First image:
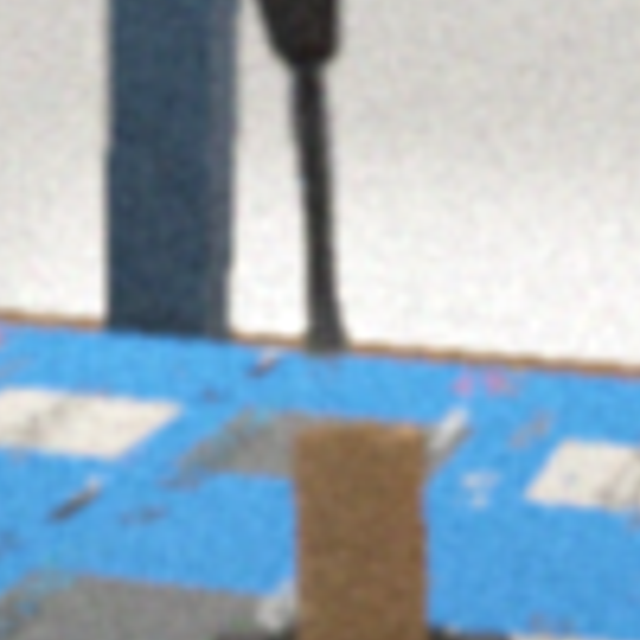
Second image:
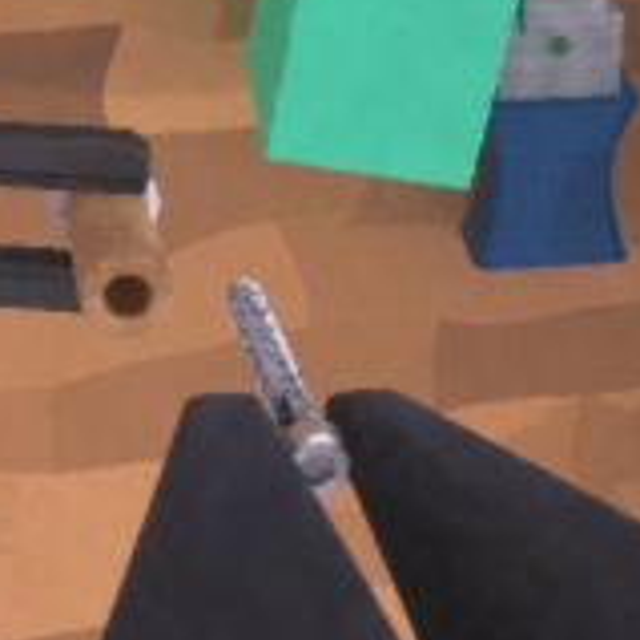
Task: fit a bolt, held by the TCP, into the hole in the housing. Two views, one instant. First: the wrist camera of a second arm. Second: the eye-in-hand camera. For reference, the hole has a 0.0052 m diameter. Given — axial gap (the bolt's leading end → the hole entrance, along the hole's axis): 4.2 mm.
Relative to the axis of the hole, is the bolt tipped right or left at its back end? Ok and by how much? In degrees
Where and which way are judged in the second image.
Right, 1°

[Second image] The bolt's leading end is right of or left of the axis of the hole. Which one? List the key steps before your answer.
Tip at (244, 297), hole at (127, 299)
Gap along the axis ≈ 4.2 mm
Pushed straight in, it lands at (236, 278)
Its miss has a component of 110.6 px right
Scale that way ≈ 9.66 px/mm
Offset = 110.6 / 9.66 = 11.4 mm
Answer: Right

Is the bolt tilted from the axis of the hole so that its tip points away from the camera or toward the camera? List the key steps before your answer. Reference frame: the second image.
If it were straight, the bolt would be seen about 30° from end-on
It's seen about 28° from end-on
Its back end leans 30 - 28 = 2° toward the camera, so its tip points away from the camera
Answer: Away
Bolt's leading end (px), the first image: (327, 359)
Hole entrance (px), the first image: (357, 431)
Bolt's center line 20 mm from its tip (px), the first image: (309, 98)
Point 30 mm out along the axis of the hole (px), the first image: (345, 14)
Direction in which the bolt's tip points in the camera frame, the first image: [0.07, 1.00, 0.02]
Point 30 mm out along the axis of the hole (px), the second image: (166, 465)
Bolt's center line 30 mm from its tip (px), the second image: (311, 456)
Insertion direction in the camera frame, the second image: [-0.02, -0.52, 0.85]
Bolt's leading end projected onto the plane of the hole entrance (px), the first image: (328, 413)

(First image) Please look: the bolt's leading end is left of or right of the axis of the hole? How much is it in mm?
Left, 2.1 mm

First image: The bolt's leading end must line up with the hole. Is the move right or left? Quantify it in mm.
Right, 2.1 mm
